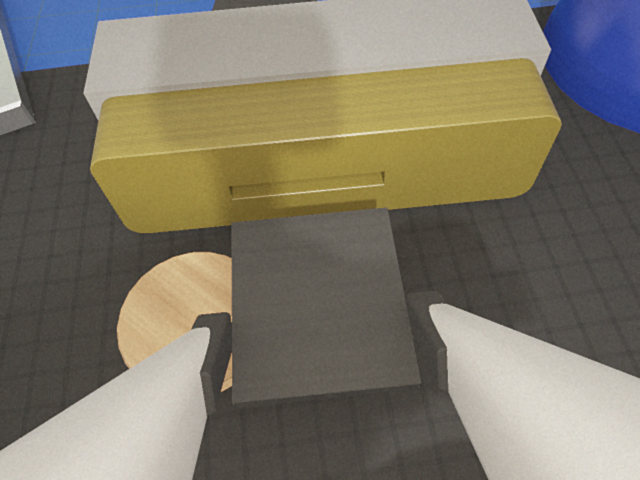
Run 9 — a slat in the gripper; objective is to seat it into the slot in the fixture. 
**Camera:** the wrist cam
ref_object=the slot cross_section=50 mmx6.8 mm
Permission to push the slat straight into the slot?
Yes. It's lined up and straight, so guide it straight in.
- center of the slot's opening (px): (307, 185)
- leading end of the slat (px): (309, 218)
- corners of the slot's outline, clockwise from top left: (228, 186), (384, 171), (383, 184), (232, 199)
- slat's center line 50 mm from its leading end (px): (325, 376)
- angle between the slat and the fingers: 44°
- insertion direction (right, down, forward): [-0.09, -0.84, 0.53]
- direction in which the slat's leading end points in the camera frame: [-0.09, -0.84, 0.53]
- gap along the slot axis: 13 mm
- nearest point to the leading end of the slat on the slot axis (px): (311, 219)
